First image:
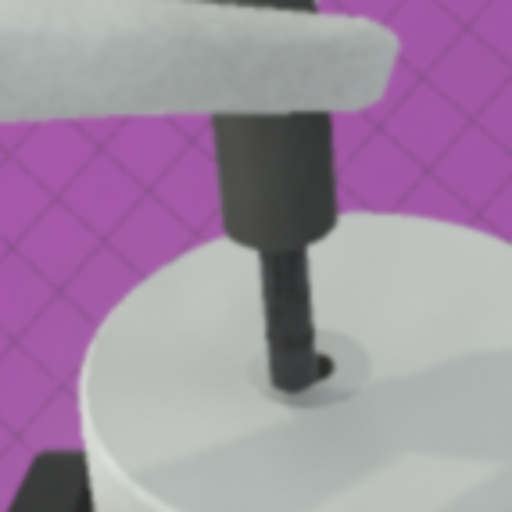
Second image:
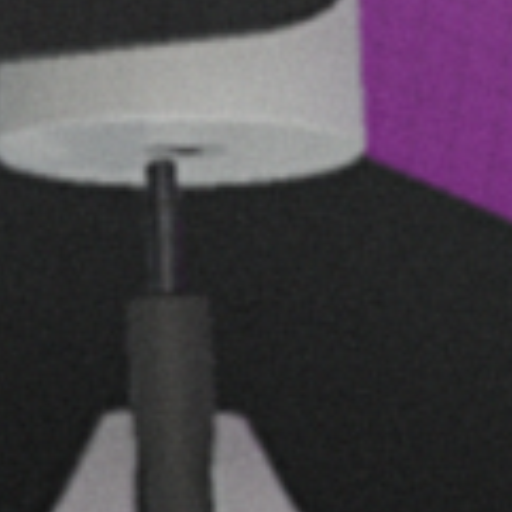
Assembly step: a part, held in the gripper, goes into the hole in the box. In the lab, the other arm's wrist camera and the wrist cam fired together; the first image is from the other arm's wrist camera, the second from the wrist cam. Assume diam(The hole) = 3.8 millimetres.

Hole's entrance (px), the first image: (309, 367)
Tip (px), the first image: (294, 383)
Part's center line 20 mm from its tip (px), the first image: (274, 144)
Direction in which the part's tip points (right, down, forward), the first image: [0.02, 0.86, 0.50]
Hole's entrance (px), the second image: (185, 150)
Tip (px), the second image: (160, 160)
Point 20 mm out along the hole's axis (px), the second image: (186, 347)
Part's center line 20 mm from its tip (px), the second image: (170, 361)
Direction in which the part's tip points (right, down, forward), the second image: [-0.06, -0.94, 0.35]
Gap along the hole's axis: 1.5 mm
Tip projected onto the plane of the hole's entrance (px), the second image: (160, 146)
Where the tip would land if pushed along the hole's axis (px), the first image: (295, 399)

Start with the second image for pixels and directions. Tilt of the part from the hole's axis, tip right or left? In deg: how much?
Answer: Left, 3 degrees

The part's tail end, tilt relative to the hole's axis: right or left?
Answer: Right

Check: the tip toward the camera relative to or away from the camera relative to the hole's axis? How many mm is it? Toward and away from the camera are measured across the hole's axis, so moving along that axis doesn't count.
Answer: Toward, 2.7 mm
